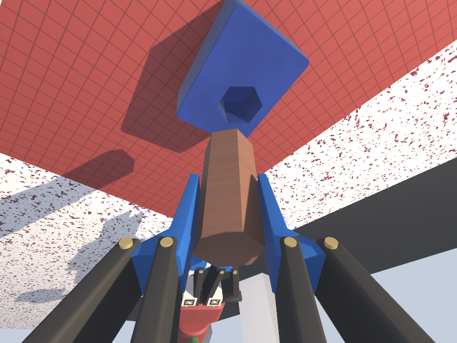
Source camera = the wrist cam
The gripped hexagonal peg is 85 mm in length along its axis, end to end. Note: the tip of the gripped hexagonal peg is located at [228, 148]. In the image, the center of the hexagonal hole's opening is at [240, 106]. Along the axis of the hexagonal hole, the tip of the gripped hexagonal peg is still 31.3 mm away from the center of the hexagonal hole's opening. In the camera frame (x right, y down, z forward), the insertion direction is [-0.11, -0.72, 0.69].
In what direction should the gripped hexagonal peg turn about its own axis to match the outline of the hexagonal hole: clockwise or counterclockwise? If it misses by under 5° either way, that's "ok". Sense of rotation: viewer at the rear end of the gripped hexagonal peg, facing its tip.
clockwise
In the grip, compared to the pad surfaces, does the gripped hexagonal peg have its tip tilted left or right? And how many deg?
0°
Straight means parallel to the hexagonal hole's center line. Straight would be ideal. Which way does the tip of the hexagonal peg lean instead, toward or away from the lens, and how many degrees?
Away from the lens, 5°
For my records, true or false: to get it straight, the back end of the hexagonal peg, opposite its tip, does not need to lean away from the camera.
False
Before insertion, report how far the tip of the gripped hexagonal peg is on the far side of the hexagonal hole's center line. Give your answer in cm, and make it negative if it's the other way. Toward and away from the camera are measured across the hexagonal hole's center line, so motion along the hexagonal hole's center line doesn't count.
1.42
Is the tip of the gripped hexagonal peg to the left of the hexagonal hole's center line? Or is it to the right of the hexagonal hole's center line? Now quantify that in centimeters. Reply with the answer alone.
left, 1.58 cm
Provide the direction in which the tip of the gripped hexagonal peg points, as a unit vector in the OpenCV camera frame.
[0.00, -0.67, 0.74]
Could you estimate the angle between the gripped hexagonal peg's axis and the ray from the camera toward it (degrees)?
36°
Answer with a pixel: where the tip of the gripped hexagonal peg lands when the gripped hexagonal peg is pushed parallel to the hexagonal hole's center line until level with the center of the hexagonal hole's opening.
[224, 124]
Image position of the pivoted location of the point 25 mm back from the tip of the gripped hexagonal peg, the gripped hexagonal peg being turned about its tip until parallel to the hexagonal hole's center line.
[232, 171]
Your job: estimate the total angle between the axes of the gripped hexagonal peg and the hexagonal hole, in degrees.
7°
